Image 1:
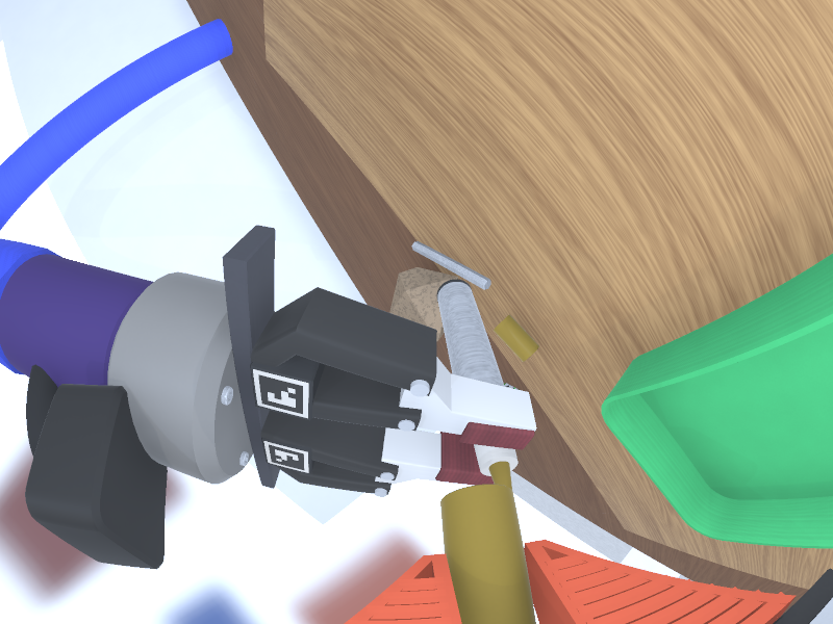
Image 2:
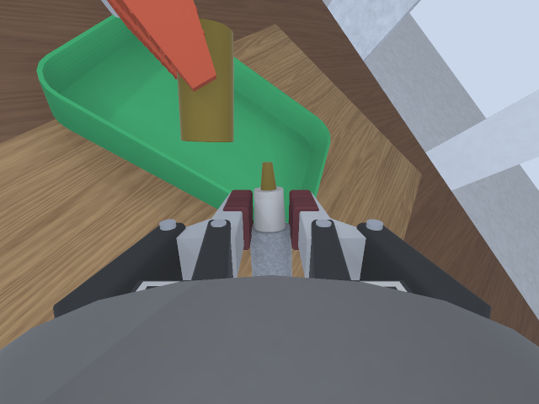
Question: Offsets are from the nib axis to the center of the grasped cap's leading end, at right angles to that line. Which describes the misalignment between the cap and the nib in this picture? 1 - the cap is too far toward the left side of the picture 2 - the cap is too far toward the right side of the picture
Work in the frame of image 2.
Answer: 1

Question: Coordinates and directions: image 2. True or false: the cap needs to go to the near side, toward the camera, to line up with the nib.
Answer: False

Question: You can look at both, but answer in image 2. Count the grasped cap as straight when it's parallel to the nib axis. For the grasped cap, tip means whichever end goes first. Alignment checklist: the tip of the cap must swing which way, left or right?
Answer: right

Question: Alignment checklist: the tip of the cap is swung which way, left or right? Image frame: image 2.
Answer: left
